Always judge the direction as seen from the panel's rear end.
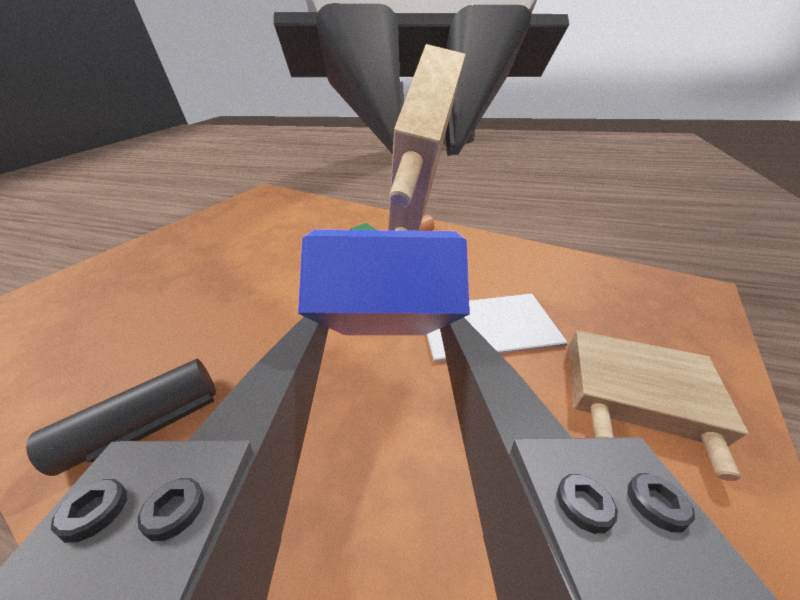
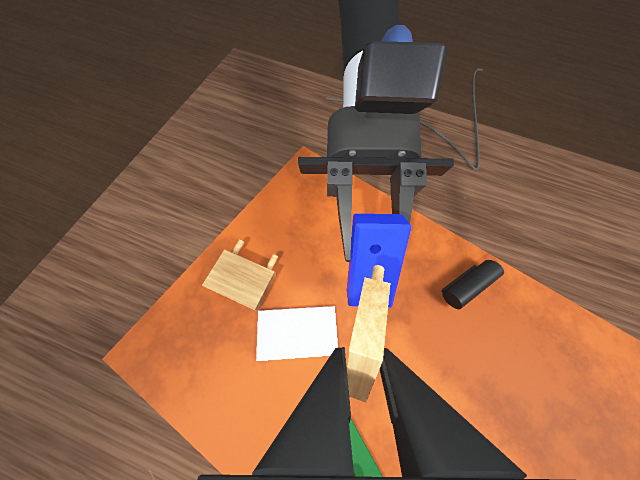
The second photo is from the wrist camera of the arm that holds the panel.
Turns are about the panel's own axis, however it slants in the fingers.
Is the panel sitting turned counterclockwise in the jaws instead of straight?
Yes
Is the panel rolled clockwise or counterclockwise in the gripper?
Counterclockwise
